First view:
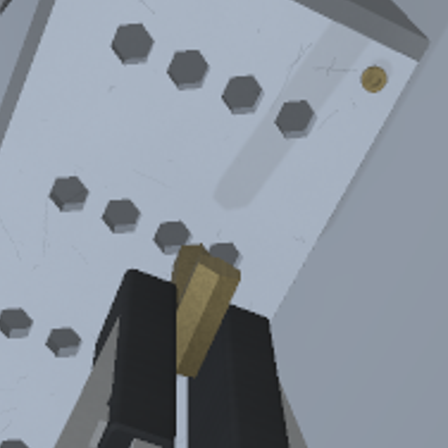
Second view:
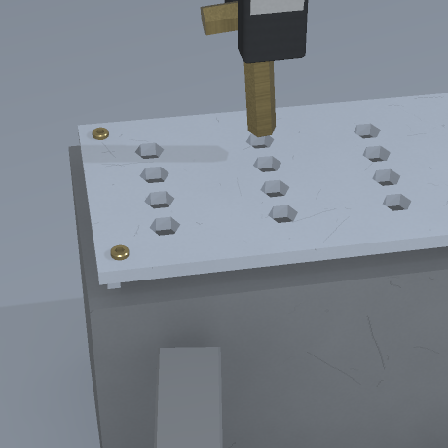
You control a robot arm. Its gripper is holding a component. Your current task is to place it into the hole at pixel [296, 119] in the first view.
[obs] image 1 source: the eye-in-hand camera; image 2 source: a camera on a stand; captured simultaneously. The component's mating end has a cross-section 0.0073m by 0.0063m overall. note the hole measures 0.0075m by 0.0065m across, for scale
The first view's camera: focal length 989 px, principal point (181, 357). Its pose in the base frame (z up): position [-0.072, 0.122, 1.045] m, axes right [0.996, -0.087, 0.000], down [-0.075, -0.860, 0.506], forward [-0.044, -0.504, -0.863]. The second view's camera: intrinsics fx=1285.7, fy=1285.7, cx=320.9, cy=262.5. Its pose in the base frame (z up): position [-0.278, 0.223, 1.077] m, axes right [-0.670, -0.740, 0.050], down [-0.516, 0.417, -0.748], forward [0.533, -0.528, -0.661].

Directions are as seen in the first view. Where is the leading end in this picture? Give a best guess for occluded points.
(193, 260)
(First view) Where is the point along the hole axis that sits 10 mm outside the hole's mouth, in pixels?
(302, 138)
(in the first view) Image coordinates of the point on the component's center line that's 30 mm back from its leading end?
(187, 326)
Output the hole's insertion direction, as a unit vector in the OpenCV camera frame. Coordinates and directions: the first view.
[0.00, -0.51, 0.86]
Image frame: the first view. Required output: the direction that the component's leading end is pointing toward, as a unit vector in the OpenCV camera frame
[0.05, -0.42, 0.91]
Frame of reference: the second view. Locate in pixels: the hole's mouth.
(149, 150)
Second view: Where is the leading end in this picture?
(261, 129)
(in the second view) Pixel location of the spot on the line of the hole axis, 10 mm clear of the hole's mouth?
(148, 118)
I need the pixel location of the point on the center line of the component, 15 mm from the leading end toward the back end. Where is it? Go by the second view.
(259, 83)
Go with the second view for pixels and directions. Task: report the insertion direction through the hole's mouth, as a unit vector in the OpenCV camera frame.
[-0.05, 0.75, 0.66]
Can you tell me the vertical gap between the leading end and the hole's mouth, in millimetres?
8.2 mm
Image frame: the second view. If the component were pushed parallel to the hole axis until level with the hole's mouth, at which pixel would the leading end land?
(261, 155)
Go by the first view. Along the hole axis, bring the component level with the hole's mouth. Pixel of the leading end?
(193, 241)
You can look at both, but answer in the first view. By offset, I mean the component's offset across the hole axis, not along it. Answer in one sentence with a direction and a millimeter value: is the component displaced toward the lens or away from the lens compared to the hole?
It is displaced 19.5 mm away from the lens.
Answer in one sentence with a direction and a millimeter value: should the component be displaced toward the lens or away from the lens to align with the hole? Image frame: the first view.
It should be displaced 19.5 mm toward the lens.
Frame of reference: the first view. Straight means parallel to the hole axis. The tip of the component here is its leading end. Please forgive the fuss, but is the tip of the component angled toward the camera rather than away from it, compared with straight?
No
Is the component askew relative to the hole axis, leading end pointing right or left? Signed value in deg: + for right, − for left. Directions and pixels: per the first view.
2
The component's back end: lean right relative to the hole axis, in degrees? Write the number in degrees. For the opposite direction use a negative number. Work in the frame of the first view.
-2
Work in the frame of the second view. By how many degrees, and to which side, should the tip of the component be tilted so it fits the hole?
3° to the left
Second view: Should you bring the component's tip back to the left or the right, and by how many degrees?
The left, 3°
